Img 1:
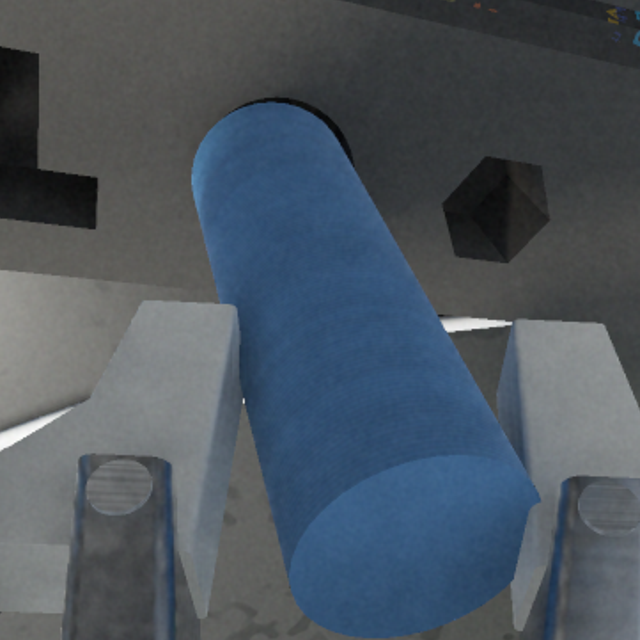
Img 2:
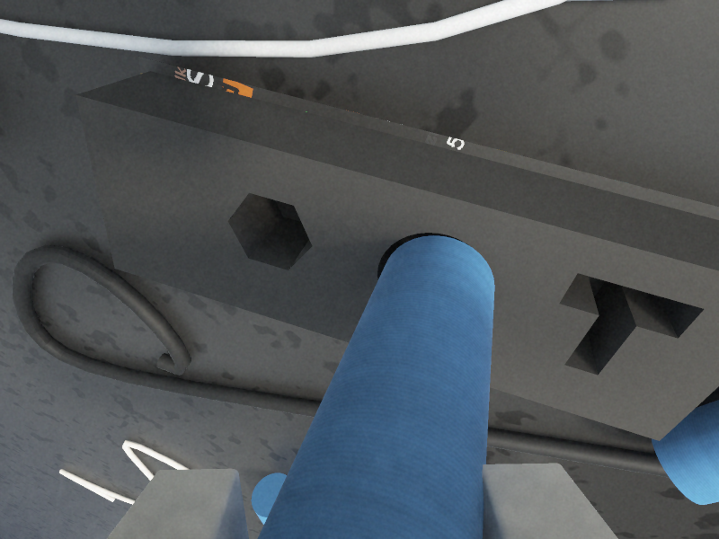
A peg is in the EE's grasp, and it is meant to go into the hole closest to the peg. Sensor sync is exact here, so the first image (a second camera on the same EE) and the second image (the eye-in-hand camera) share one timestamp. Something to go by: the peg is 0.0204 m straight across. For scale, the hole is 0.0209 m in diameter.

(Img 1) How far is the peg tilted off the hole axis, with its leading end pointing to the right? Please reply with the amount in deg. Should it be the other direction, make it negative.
0
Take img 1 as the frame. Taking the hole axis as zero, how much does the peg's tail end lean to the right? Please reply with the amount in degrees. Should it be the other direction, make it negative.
0
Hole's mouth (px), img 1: (277, 179)
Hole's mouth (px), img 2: (432, 281)
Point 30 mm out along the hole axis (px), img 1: (320, 284)
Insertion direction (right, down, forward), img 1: [-0.26, -0.61, 0.75]
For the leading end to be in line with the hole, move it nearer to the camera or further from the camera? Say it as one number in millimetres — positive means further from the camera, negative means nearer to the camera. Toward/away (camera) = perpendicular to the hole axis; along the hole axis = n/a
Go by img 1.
0
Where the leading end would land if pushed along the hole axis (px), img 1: (270, 178)
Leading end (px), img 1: (270, 181)
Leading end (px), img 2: (436, 285)
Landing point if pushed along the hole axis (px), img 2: (437, 282)
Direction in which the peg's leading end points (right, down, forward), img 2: [0.28, -0.50, 0.82]
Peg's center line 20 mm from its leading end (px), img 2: (418, 358)
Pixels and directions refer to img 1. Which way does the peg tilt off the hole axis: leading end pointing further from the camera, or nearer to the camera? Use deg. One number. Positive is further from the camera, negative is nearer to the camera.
-4
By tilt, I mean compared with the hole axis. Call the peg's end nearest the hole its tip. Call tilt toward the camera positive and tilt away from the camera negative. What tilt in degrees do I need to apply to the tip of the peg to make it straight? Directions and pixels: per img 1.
-4°
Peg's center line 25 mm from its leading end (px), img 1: (310, 279)
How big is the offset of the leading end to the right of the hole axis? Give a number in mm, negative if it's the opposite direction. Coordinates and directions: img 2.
1
